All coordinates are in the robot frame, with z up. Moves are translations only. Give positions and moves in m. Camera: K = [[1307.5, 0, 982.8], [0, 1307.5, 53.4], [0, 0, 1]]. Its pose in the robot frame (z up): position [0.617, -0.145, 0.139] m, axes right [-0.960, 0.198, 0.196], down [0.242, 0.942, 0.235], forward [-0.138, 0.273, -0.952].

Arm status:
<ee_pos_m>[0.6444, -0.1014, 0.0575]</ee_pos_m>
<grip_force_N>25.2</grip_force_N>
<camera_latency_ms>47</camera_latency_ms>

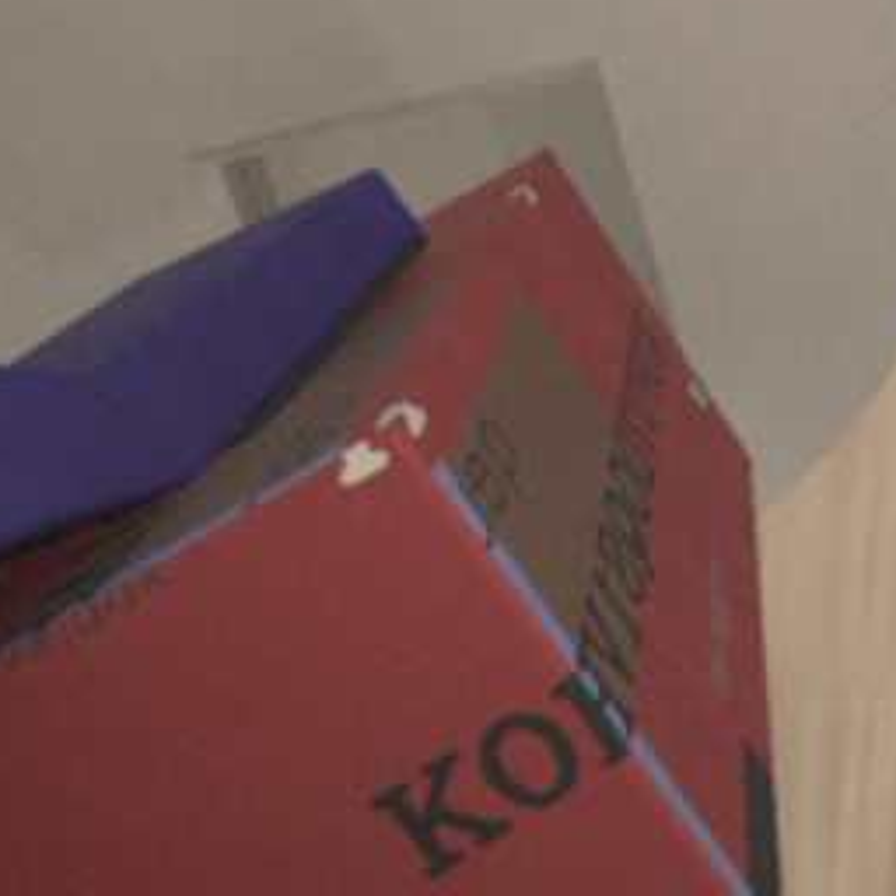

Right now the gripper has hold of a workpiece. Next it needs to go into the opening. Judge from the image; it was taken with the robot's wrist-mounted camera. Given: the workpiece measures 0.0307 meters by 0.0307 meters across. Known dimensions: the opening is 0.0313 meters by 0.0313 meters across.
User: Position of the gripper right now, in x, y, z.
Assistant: [0.6444, -0.1014, 0.0575]
